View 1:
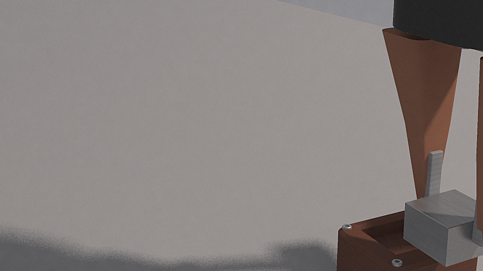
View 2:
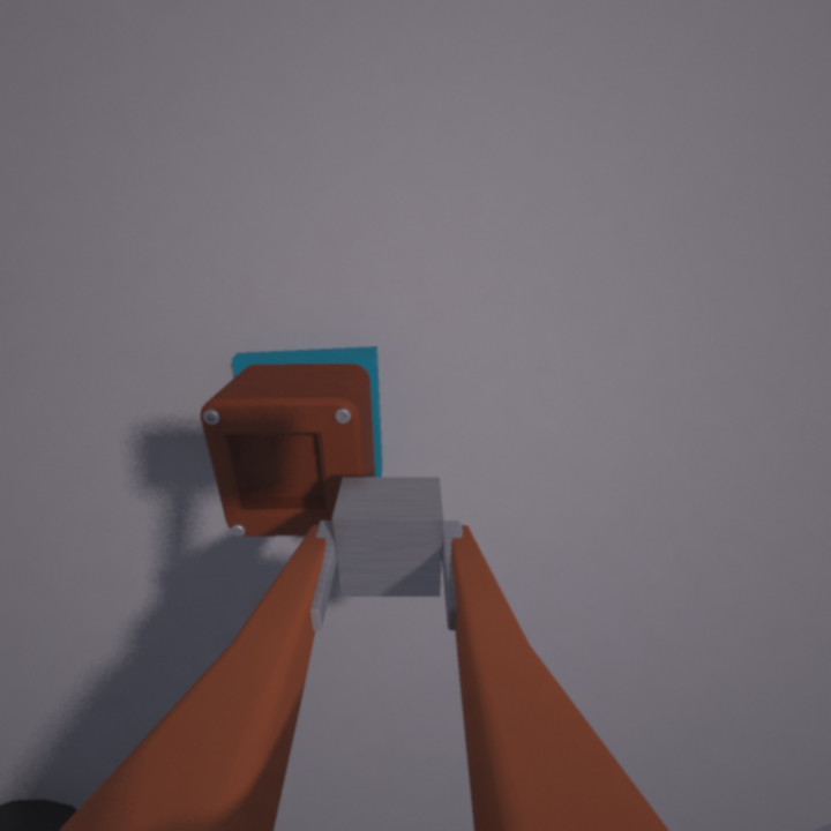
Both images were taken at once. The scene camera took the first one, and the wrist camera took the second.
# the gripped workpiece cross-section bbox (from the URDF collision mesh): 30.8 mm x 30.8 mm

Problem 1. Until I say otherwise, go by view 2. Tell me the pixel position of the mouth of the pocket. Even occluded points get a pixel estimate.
(276, 476)
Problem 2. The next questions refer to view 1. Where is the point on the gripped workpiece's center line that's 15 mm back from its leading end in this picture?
(451, 217)
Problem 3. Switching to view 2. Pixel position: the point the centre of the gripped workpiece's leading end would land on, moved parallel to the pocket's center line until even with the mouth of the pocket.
(393, 489)
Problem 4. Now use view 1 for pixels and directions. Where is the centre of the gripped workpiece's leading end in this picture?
(449, 244)
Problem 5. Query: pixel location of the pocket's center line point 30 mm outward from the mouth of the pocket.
(405, 181)
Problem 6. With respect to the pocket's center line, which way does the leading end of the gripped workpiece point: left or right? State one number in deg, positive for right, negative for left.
1
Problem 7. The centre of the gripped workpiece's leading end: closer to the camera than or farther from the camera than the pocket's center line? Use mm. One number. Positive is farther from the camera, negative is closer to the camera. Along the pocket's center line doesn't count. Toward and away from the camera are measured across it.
-35.5
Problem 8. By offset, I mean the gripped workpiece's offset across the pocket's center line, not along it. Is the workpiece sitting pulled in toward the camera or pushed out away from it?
Pulled in toward the camera, 35.5 mm.
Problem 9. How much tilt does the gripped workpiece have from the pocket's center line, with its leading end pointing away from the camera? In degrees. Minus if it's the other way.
1
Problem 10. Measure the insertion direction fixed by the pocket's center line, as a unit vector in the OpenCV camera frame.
[0.01, 0.94, 0.34]
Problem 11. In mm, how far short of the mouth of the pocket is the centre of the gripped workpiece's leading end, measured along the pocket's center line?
14.3 mm
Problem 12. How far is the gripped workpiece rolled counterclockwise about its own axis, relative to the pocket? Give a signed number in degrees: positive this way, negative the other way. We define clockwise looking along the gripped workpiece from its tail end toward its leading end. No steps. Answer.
-1
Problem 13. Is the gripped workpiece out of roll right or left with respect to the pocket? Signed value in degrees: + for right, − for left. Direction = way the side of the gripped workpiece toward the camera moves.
-1
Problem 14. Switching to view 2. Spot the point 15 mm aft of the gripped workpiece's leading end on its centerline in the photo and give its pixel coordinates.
(389, 547)
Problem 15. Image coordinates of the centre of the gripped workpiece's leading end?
(392, 514)
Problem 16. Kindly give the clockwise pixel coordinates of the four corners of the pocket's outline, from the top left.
(222, 437), (316, 436), (325, 512), (240, 512)
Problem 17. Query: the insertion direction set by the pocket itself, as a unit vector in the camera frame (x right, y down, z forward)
[0.00, -0.42, 0.91]
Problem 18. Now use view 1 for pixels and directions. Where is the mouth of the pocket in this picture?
(402, 232)
